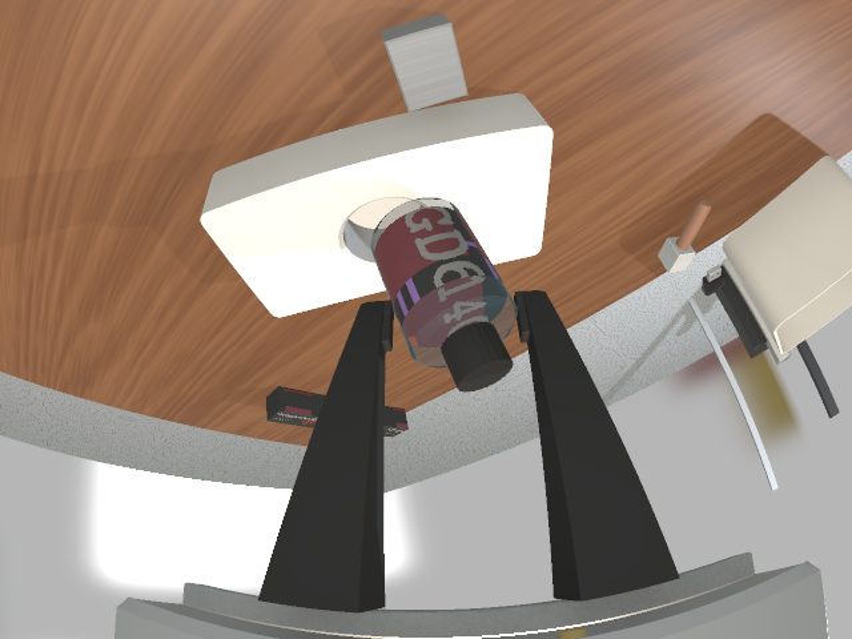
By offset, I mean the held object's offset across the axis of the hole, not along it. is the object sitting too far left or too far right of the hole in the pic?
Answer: too far right
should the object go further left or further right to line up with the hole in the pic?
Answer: further left
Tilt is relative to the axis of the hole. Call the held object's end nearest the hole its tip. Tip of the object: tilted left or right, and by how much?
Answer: Left by 9°
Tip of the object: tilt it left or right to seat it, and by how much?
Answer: Right by 9°
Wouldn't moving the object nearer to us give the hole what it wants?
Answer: No
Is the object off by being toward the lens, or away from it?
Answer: Toward the lens, 7.7 mm.
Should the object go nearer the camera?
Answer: No
